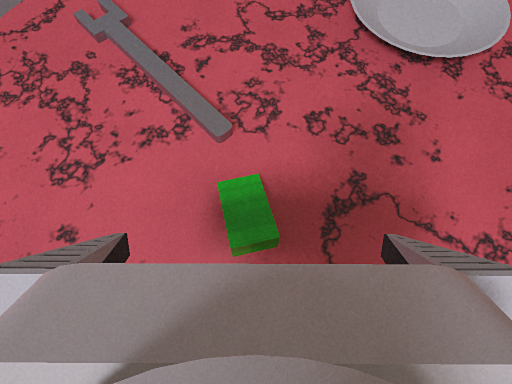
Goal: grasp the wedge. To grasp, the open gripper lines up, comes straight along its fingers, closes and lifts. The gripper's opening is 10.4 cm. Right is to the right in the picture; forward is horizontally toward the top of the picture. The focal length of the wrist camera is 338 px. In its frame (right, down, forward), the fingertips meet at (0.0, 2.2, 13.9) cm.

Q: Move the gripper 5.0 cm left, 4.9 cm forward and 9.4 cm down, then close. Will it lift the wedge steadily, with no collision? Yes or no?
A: No
